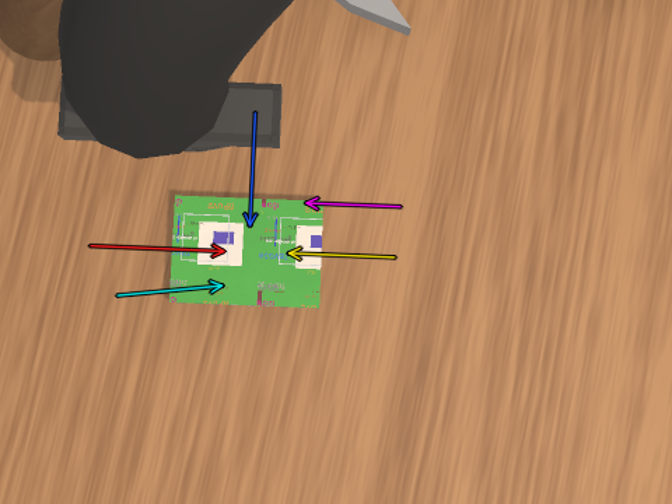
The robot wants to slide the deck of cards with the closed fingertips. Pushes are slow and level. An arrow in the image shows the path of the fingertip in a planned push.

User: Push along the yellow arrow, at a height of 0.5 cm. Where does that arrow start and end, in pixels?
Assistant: From (394, 257) to (289, 253)

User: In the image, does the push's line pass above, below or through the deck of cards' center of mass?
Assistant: Through it

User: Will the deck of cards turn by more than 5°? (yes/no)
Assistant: no
